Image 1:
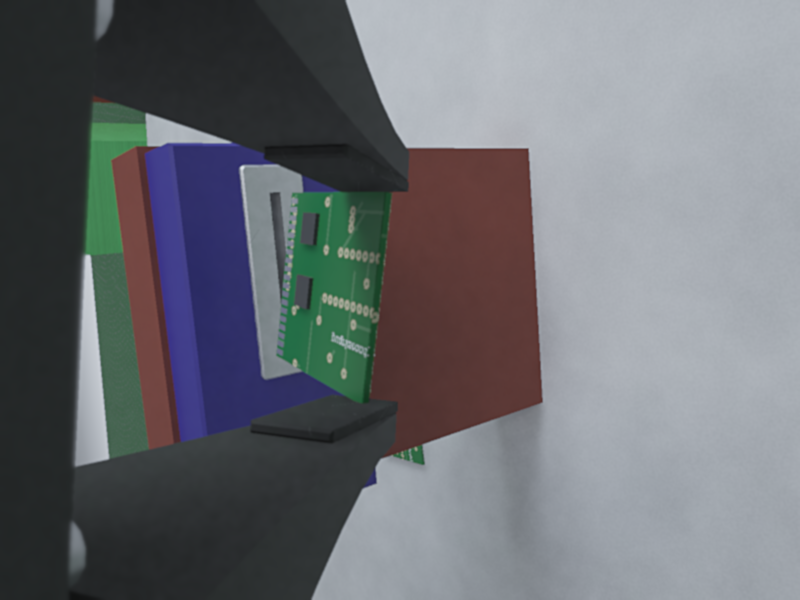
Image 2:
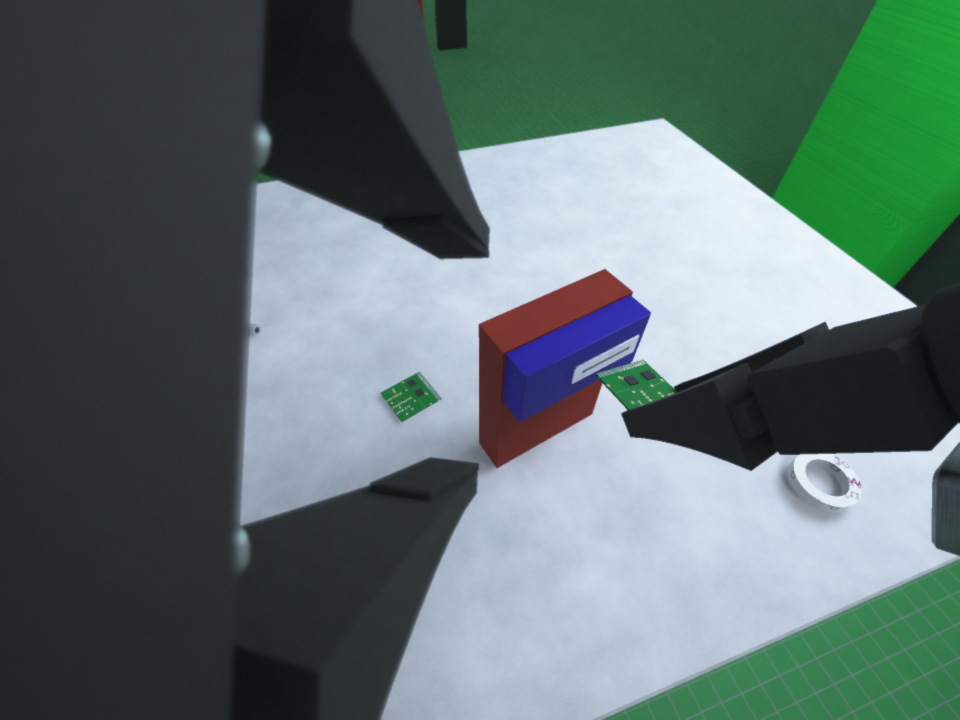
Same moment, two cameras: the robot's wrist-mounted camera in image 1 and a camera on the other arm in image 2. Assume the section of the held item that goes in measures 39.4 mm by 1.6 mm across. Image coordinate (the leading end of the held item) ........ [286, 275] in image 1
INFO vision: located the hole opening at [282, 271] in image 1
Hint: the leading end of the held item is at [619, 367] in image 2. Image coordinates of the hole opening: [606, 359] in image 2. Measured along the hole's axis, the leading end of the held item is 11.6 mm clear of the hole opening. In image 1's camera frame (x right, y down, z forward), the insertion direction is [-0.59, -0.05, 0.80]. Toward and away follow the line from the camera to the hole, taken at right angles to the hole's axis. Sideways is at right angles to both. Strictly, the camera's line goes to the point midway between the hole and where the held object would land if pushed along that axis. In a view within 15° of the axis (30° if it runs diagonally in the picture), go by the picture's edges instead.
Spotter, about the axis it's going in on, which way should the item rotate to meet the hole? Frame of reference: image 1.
Counterclockwise
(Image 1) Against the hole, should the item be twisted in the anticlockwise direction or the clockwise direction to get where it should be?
anticlockwise
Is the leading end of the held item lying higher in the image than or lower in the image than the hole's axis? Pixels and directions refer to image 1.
Lower
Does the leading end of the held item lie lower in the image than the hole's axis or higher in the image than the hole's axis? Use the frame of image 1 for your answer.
Lower
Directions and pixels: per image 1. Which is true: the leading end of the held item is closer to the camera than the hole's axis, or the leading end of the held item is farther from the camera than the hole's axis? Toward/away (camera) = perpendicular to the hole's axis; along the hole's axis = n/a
Closer
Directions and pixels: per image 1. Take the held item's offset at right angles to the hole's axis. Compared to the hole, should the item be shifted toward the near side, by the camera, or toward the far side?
Toward the far side, 4.7 mm.
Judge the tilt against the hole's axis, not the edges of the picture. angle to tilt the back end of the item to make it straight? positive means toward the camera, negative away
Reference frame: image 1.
-4°
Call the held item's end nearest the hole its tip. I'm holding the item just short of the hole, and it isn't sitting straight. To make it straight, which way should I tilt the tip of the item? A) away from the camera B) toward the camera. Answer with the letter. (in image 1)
B
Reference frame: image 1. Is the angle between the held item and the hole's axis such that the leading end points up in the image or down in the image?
Up
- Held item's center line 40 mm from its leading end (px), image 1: [369, 298]
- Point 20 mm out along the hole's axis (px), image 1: [321, 272]
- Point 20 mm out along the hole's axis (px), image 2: [627, 380]
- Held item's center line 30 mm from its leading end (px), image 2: [651, 399]
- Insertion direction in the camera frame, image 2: [-0.52, -0.66, 0.55]
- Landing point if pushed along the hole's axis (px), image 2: [607, 355]
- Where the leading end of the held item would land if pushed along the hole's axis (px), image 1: [266, 274]
